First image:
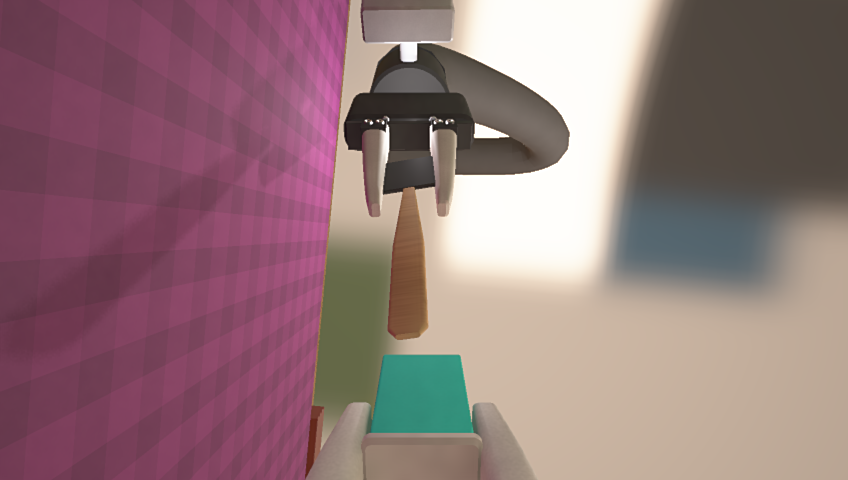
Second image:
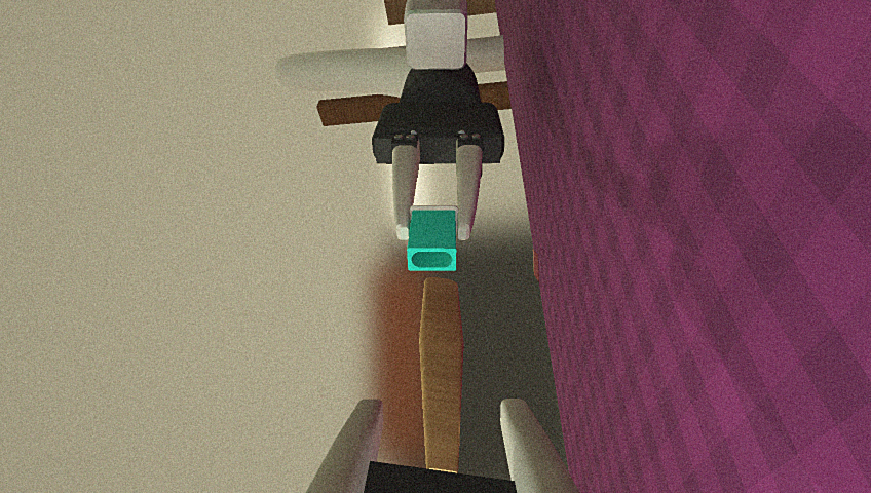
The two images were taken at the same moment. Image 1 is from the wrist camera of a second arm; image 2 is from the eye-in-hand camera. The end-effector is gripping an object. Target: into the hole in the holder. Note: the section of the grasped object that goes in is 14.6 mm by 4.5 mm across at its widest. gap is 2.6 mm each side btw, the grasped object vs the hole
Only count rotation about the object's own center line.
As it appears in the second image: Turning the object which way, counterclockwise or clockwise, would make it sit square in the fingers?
Counterclockwise
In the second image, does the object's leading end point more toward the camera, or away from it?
Away
